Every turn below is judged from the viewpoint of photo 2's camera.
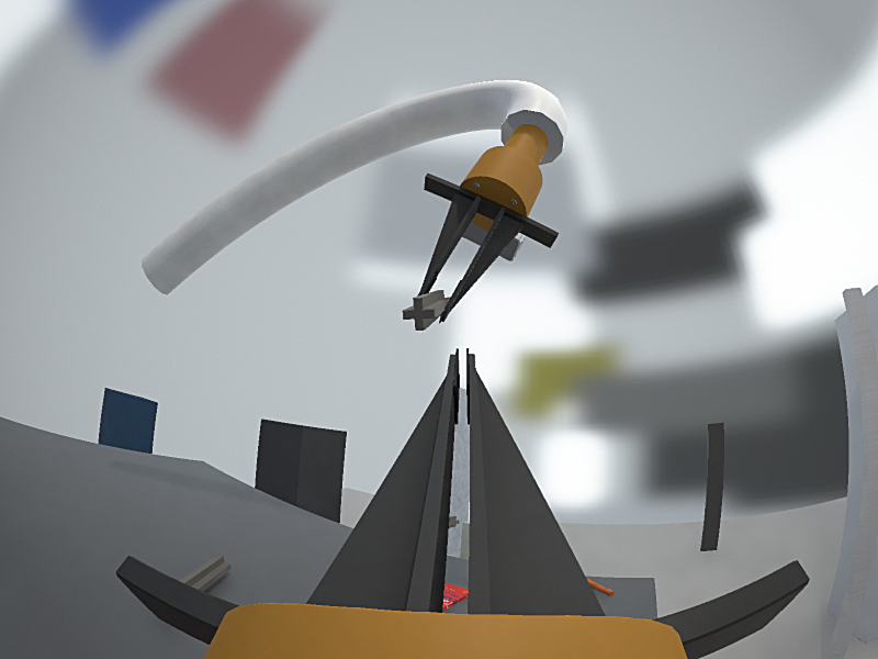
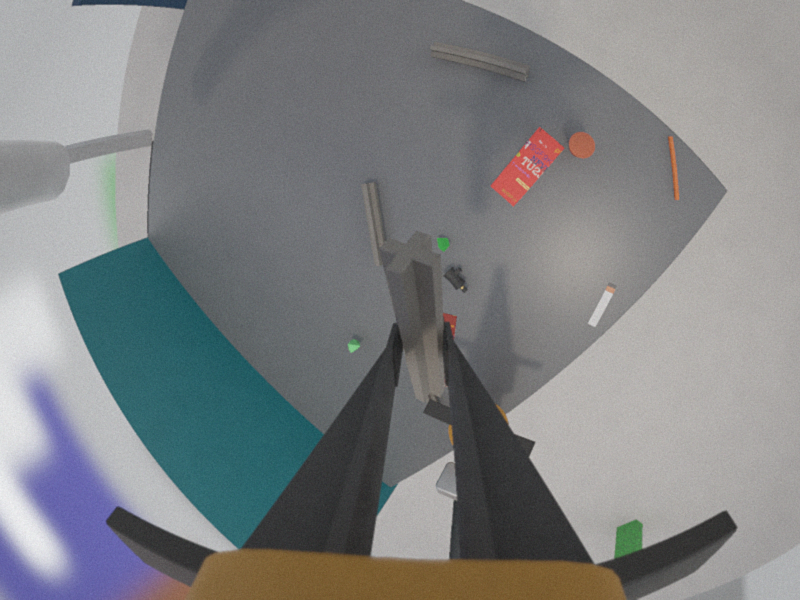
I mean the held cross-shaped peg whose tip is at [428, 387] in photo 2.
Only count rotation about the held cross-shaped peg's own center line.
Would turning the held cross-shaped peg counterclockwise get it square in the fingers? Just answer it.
Yes
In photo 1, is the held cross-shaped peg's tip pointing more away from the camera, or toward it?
Toward
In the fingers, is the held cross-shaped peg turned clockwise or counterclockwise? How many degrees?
29.4 degrees clockwise
